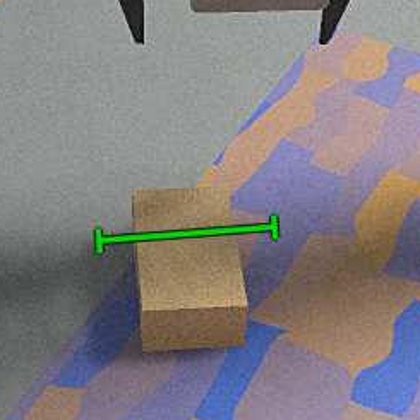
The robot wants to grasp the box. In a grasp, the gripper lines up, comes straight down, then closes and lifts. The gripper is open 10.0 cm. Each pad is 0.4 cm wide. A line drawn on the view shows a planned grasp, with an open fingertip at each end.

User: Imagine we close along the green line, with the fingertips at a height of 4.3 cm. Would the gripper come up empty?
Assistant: Yes.
